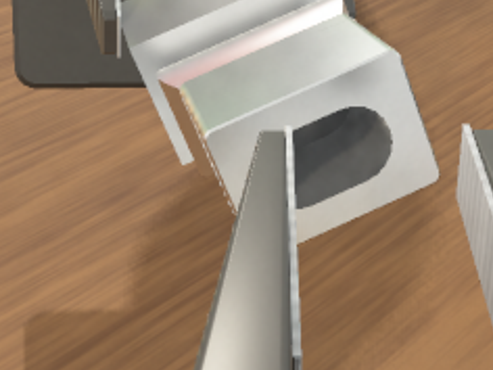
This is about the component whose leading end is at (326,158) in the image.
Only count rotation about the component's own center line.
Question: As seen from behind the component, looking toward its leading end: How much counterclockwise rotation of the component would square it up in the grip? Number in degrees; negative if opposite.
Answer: +24
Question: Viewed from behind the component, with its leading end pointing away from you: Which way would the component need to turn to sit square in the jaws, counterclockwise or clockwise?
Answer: counterclockwise
